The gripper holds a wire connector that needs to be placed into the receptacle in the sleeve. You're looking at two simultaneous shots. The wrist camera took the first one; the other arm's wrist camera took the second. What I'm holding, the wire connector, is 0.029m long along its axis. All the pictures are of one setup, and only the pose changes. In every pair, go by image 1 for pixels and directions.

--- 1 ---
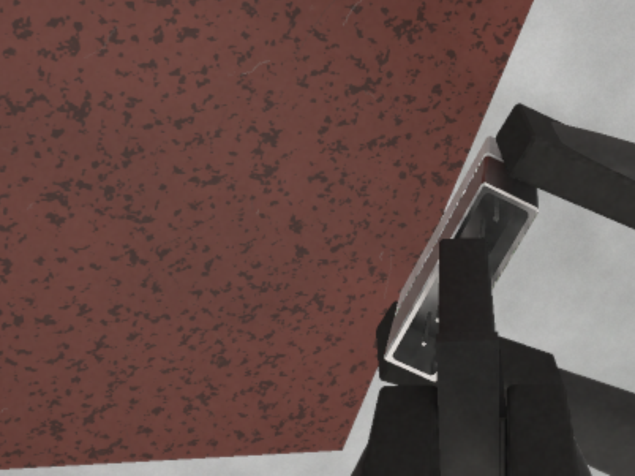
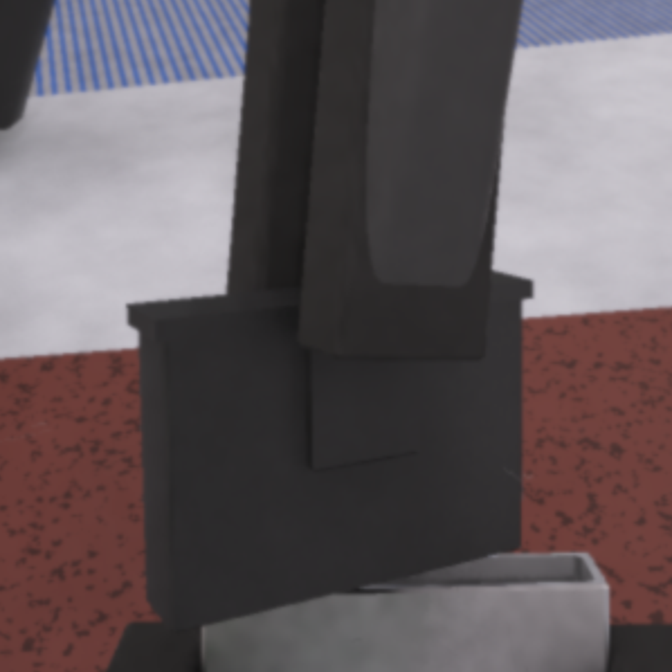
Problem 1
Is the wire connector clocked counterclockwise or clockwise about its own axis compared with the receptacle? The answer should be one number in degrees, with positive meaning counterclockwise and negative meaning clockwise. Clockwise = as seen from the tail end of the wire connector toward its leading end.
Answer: 27.7
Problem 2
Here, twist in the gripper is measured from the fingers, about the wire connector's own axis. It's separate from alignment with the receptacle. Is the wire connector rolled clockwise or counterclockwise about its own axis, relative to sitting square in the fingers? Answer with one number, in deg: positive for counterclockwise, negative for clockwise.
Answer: 0.1
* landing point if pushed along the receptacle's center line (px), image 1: (465, 324)
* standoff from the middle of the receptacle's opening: 1 mm

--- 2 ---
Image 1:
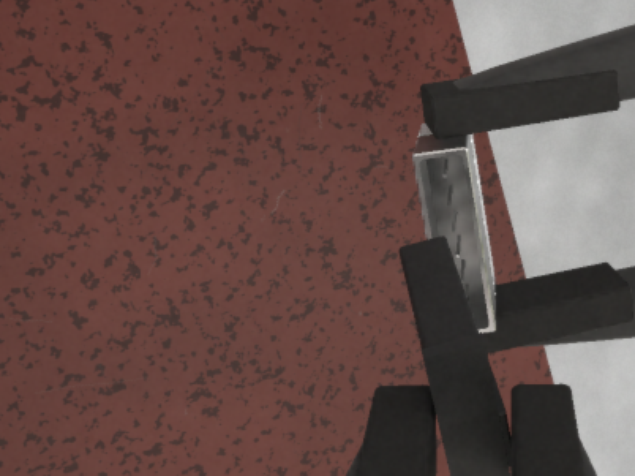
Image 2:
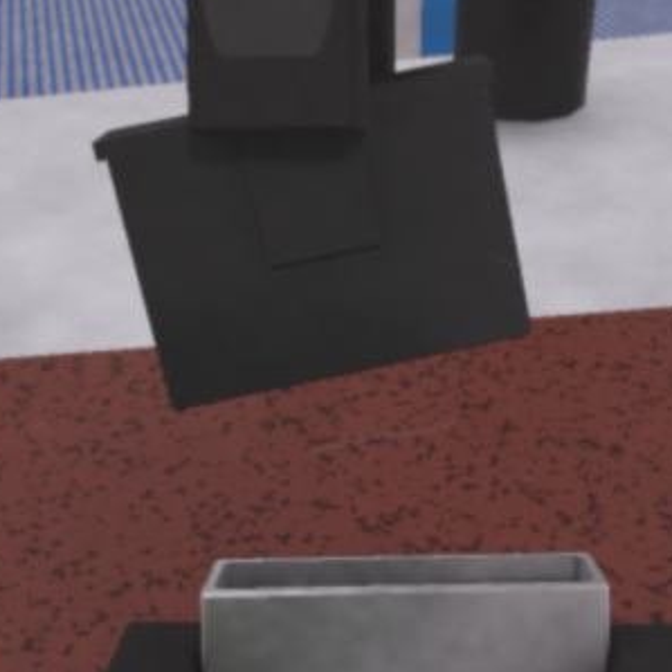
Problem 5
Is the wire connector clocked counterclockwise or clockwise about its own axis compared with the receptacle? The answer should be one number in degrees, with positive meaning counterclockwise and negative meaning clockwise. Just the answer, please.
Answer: 1.3
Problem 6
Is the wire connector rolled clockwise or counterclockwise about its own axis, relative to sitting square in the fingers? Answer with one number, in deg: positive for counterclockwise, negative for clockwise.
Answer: 8.0
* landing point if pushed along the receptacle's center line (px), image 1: (446, 271)
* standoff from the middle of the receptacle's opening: 22 mm

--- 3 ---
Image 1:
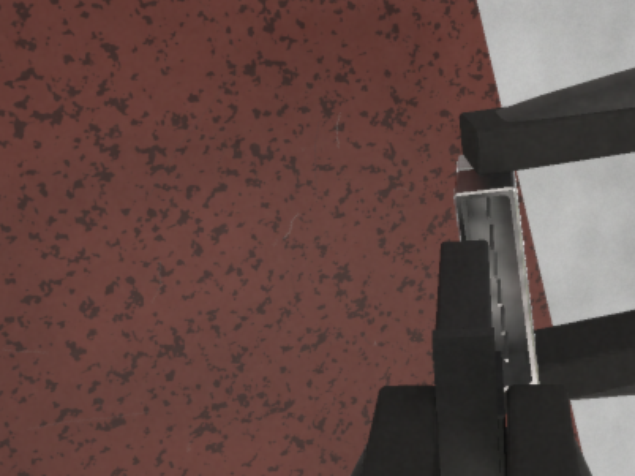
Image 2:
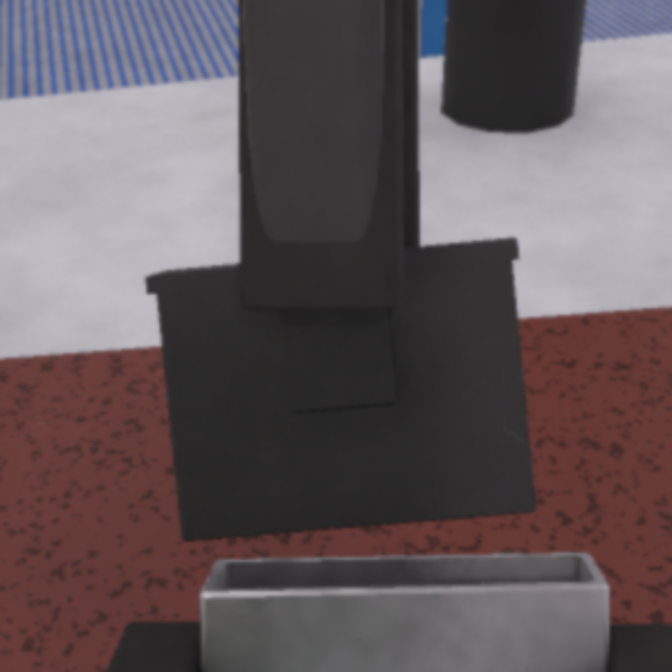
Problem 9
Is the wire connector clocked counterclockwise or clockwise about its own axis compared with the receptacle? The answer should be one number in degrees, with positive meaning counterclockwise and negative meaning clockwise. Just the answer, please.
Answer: -5.1
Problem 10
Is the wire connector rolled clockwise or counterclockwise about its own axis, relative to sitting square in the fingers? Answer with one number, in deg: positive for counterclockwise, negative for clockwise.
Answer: 1.6
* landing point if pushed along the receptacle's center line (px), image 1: (469, 321)
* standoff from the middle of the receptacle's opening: 4 mm
